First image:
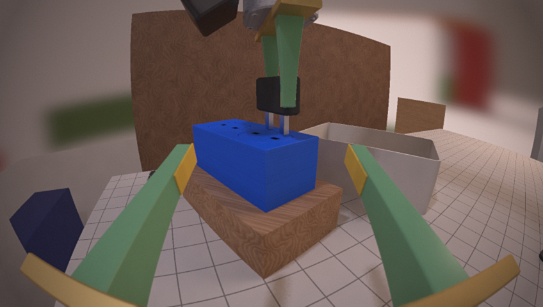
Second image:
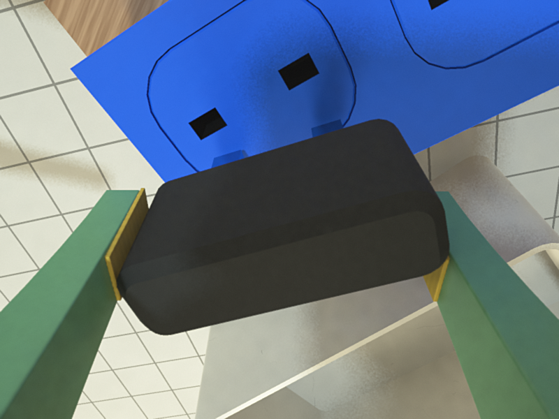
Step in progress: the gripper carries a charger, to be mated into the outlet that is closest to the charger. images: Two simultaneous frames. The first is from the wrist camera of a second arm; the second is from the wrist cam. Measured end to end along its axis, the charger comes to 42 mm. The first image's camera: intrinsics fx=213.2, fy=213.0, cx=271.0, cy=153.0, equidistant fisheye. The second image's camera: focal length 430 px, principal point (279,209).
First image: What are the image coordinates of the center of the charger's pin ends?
(276,131)

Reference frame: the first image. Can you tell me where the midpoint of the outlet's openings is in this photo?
(264,135)

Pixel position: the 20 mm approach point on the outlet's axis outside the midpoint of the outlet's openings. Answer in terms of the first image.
(264,108)

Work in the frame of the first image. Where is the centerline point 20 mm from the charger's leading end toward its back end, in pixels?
(276,105)

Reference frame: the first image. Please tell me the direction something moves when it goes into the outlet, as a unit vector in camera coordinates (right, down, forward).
[0.00, 0.95, 0.31]

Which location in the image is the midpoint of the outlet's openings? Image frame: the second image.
(251,99)

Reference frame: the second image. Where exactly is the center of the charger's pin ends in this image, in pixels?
(278,146)

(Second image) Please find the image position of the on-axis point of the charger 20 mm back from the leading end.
(278,194)

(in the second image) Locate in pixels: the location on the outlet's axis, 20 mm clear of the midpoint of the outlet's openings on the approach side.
(245,139)

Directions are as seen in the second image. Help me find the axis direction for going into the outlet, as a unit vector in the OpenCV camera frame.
[0.00, -0.55, 0.83]

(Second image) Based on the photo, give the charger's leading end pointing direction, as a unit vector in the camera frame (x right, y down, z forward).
[0.00, -0.55, 0.84]

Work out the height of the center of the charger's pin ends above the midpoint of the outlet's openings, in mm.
1.5

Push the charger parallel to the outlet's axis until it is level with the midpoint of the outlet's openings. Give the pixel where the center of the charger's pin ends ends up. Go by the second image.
(278,143)

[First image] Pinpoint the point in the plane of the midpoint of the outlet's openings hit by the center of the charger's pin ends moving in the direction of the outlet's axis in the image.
(276,133)

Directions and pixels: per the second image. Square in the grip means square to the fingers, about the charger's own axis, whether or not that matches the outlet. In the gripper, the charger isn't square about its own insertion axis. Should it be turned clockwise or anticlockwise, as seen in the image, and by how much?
clockwise, 19°

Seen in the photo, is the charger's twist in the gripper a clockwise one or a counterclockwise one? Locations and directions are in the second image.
It's a counterclockwise twist.

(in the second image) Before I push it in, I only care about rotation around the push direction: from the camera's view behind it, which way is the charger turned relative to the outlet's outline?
Clockwise

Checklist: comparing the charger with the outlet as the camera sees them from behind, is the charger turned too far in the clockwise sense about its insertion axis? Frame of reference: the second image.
Yes

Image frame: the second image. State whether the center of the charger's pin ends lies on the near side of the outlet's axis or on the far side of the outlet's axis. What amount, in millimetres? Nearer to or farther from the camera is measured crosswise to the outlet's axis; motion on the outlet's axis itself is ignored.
9.5 mm to the far side

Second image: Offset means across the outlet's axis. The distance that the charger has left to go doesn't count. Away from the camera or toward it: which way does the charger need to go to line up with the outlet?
toward

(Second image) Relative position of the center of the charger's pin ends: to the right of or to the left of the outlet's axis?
Right

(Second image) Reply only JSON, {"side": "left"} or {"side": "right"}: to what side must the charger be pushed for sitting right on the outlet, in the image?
{"side": "left"}

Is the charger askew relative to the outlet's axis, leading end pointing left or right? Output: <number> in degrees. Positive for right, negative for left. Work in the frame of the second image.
0

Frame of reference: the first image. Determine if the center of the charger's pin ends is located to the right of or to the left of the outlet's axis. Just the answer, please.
Right

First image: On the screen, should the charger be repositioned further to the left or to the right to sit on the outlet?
It should be repositioned further to the left.

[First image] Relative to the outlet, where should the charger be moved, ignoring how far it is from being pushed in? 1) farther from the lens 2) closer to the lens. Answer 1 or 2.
2
